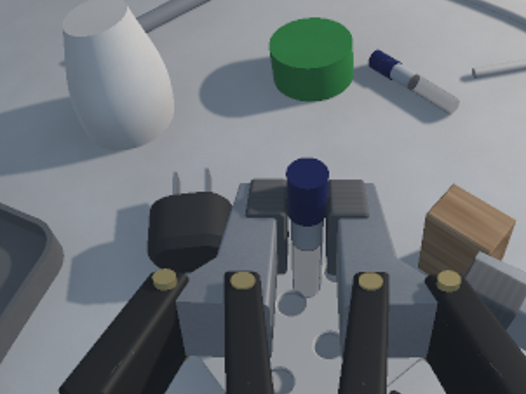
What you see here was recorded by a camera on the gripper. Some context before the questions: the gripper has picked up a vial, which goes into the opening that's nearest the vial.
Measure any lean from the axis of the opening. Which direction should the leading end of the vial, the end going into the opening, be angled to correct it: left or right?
right
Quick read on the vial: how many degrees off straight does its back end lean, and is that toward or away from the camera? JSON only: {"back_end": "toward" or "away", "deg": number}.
{"back_end": "away", "deg": 2.2}
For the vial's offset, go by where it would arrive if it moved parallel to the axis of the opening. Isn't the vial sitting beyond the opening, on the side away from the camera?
No
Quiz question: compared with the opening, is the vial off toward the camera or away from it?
Toward it
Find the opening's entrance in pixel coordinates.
[291, 303]
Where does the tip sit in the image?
[306, 287]
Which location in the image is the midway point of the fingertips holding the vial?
[307, 209]
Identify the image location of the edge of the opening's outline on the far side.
[289, 291]
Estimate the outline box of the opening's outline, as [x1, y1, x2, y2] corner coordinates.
[276, 290, 305, 315]
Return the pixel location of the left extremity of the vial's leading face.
[294, 288]
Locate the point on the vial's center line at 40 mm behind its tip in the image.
[307, 197]
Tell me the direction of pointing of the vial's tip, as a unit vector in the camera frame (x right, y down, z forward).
[0.00, 0.76, 0.65]
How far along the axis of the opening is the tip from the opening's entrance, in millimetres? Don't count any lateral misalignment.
13 mm
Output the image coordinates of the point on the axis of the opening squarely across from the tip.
[287, 283]
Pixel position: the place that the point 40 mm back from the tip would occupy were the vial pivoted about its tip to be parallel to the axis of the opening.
[294, 204]
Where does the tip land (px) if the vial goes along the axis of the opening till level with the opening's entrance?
[309, 306]
